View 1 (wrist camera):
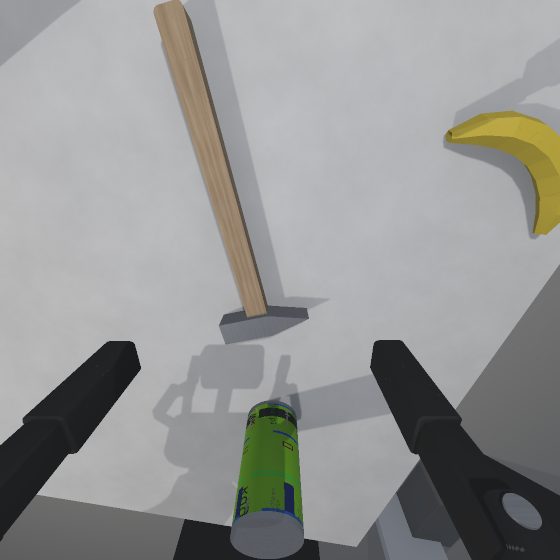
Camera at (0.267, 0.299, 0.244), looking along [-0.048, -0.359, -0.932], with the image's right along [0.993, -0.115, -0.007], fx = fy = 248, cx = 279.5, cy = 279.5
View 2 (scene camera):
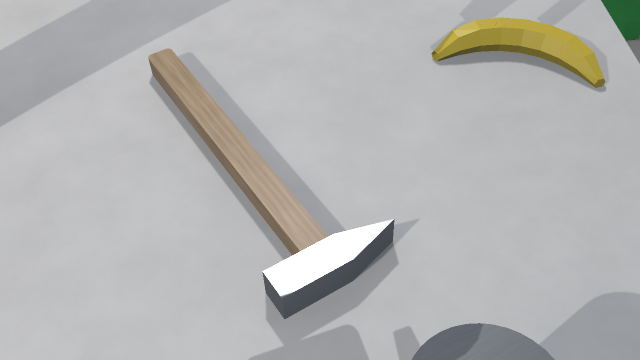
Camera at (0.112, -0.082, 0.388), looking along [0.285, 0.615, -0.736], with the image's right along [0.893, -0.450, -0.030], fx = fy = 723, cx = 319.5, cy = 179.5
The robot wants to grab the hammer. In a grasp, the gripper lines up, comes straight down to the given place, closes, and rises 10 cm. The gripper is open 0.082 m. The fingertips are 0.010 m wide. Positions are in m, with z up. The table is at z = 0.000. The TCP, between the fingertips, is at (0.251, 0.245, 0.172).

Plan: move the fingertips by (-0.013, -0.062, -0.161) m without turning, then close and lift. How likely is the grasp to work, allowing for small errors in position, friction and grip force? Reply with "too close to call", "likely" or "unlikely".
likely

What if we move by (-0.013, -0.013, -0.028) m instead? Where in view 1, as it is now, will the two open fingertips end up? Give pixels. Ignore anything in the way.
(154, 342) and (324, 341)

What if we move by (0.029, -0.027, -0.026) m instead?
(244, 361) and (413, 360)
